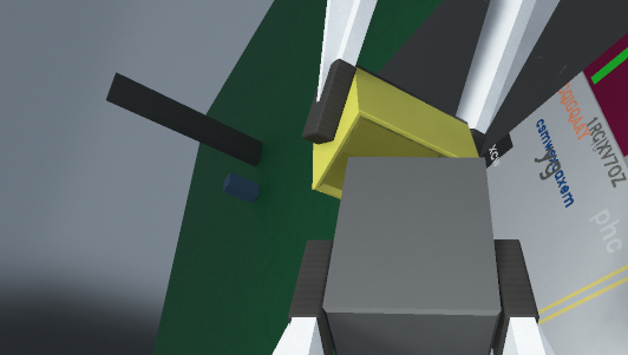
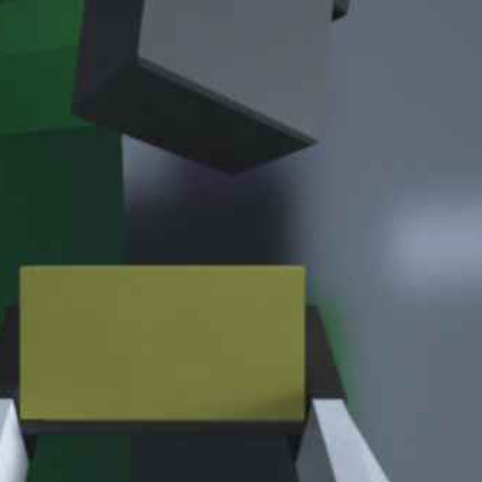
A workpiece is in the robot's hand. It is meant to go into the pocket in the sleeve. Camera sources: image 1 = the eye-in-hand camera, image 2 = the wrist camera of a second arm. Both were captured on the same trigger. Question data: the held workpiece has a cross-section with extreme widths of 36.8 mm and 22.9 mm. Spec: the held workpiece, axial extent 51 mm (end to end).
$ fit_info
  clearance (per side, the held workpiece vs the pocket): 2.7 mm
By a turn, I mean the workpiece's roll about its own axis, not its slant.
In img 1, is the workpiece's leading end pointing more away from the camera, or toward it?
Away
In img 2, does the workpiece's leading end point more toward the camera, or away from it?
Toward
